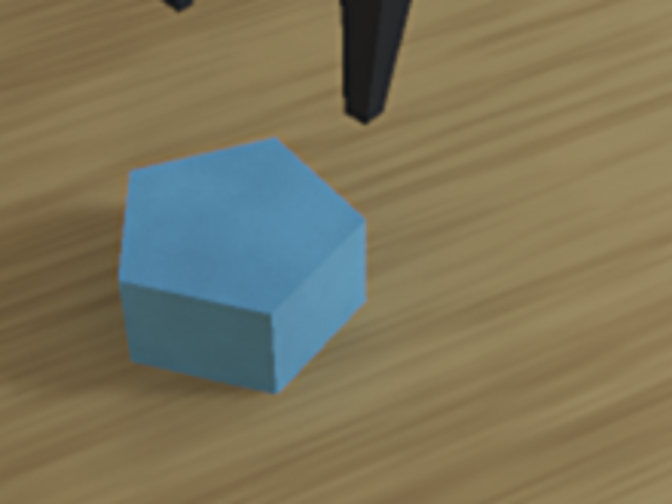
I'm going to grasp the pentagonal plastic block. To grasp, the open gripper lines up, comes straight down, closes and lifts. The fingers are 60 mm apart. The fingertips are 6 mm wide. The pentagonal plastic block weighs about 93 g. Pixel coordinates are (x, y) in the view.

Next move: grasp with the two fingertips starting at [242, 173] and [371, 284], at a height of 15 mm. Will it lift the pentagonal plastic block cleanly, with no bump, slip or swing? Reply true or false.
true
